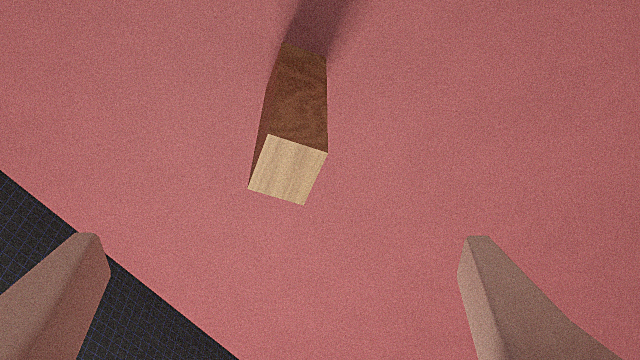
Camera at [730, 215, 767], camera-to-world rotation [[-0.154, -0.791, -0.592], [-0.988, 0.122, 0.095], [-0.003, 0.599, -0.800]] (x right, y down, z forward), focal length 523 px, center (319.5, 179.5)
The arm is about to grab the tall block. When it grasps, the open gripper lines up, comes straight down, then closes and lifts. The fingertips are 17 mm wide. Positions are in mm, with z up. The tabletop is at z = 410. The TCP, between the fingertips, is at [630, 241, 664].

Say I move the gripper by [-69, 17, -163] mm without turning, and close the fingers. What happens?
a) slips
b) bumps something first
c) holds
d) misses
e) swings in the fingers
c

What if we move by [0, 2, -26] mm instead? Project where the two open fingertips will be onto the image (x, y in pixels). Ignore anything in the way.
[127, 196] and [438, 198]

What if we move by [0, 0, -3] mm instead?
[108, 247] and [458, 249]

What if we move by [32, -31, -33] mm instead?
[203, 79] and [547, 82]

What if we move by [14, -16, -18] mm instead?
[161, 168] and [506, 171]

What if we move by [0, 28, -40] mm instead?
[65, 180] and [352, 182]
